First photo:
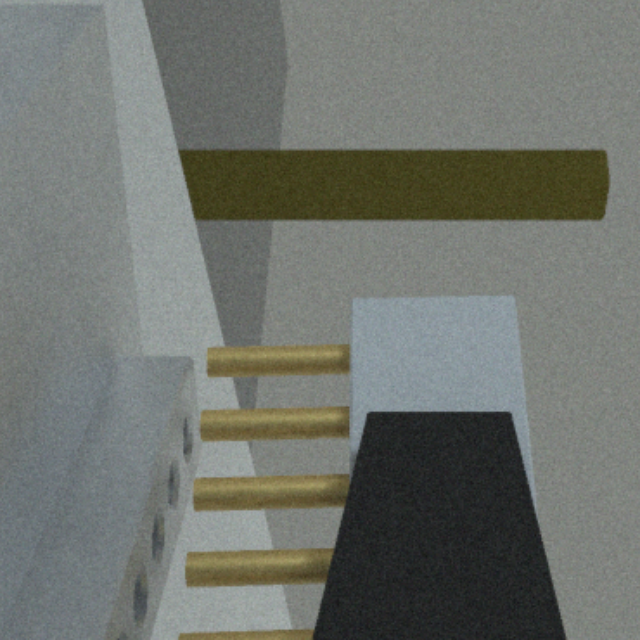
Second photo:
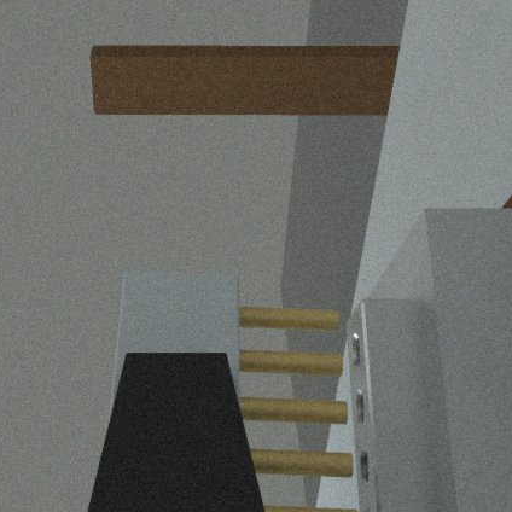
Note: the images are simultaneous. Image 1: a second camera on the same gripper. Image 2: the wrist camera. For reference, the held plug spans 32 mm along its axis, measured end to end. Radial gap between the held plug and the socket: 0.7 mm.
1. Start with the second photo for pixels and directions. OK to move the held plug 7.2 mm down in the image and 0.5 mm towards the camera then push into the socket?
Not yet. Tilt the held plug's rear end 2° down in the image, pivoting on its leading end. Turn it 21° clockwise, as seen from its rear end. Then make that move, and guide it straight in.
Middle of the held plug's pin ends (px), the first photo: (195,494)
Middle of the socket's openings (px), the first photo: (158,538)
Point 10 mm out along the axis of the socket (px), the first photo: (267,538)
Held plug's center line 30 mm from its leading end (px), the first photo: (504,486)
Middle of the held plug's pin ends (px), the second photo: (346,413)
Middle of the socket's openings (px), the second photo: (364,466)
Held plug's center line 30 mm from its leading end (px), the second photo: (130,403)
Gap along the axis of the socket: 2.1 mm
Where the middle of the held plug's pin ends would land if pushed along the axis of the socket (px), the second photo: (361,413)
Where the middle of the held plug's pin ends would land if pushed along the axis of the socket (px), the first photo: (173,494)
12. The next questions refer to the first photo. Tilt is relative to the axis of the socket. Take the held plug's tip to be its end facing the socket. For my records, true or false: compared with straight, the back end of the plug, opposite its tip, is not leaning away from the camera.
False
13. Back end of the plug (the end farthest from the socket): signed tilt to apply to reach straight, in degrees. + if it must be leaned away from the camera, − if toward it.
-2°
